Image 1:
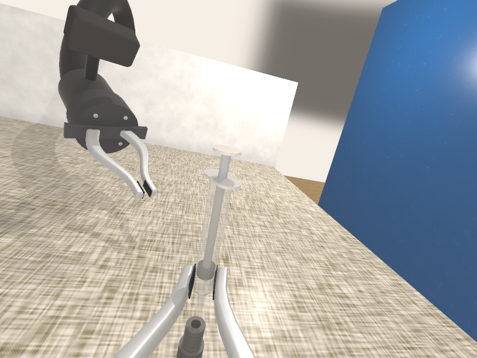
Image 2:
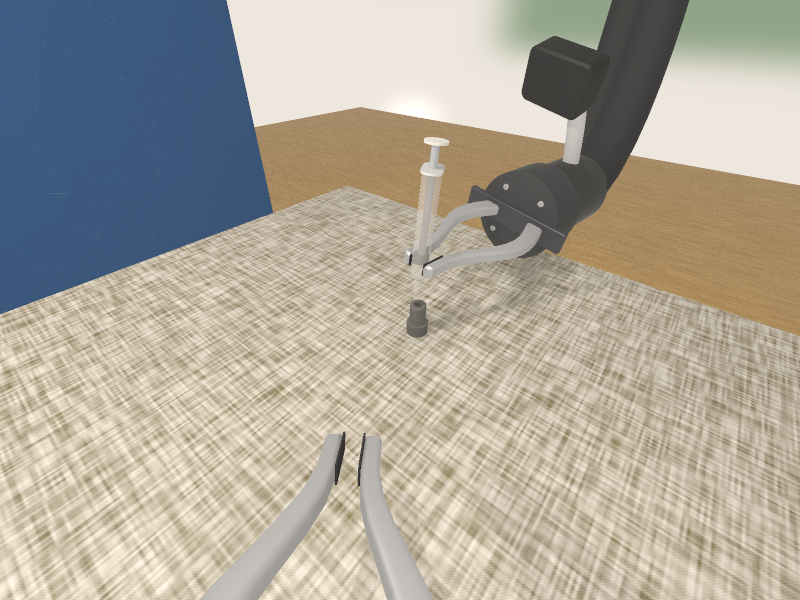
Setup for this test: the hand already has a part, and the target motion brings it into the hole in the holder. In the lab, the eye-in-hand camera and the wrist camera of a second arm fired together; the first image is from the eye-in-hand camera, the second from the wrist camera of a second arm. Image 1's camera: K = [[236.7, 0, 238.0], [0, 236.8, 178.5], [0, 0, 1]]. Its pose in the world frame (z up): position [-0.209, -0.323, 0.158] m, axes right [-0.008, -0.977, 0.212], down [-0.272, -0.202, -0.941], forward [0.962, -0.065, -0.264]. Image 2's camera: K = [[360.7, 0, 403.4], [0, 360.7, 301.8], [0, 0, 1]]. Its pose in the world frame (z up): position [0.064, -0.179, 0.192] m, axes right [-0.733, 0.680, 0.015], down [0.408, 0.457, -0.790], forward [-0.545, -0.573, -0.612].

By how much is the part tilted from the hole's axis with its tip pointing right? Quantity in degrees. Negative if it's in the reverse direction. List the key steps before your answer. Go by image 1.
Tip at (198, 309)
50 mm back along its center line: (210, 245)
If it were straight, that would be at (213, 241)
The difference has a component of 2.0 px left
At about 1.74 px/mm, that's 2.0 / 1.74 = 1.1 mm
Its rear end leans asin(1.1 / 50) = 1° that way, so its tip points right
Final answer: 1
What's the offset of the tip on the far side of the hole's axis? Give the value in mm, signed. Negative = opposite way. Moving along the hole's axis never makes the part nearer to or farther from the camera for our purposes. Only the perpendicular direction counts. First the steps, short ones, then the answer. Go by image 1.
Image 1: tip at (198, 309), hole at (195, 323)
Image 2: tip at (415, 297), hole at (418, 304)
Let g be the gap along the axis, d the offset away from image 1's camera, and s the offset to the right in image 1
s ≈ -0.1 mm
In image 1 it looks 7.7 mm out along the axis: 0.67 g + 0.74 d = 7.7
In image 2 it looks 5.1 mm out along the axis: 0.79 g - 0.44 d + 0.43 s = 5.1
Solving: g = 8.2 mm, d = 3.0 mm
Final answer: 3.0
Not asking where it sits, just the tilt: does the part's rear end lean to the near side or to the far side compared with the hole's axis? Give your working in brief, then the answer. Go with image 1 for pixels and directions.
Tip at (198, 309)
50 mm back along its center line: (210, 245)
If it were straight, that would be at (213, 241)
The difference has a component of 3.8 px to the near side
At about 0.95 px/mm, that's 3.8 / 0.95 = 4.0 mm
Its rear end leans asin(4.0 / 50) = 5° that way, so its tip points to the far side
Final answer: Near side
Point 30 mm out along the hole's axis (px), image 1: (204, 285)
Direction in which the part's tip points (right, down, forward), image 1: [-0.19, 0.92, 0.34]
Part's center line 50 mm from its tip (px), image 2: (424, 233)
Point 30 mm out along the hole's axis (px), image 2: (419, 270)
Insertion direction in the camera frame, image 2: [-0.02, 0.79, 0.61]
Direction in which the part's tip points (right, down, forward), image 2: [-0.09, 0.81, 0.58]
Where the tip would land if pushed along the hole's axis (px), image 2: (415, 305)
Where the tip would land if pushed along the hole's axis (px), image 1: (196, 319)
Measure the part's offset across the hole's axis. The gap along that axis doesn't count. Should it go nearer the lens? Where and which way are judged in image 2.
No
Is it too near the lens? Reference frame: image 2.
Yes
